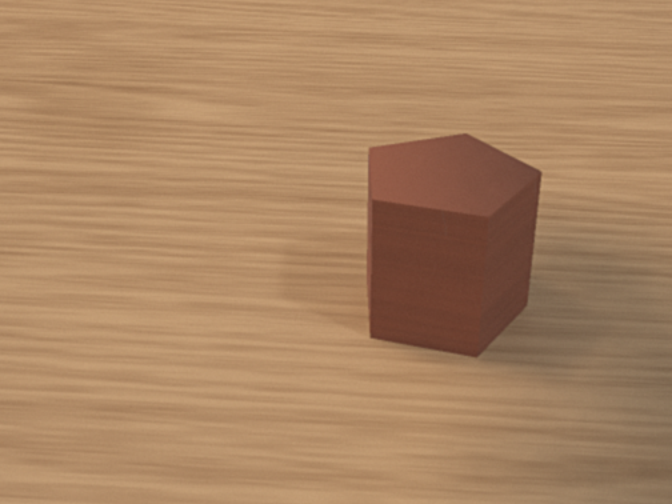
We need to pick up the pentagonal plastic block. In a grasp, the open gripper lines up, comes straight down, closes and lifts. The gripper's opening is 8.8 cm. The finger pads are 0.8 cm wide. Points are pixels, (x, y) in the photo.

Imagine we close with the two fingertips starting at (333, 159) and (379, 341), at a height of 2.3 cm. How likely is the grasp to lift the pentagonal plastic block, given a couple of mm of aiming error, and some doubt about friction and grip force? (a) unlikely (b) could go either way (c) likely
b
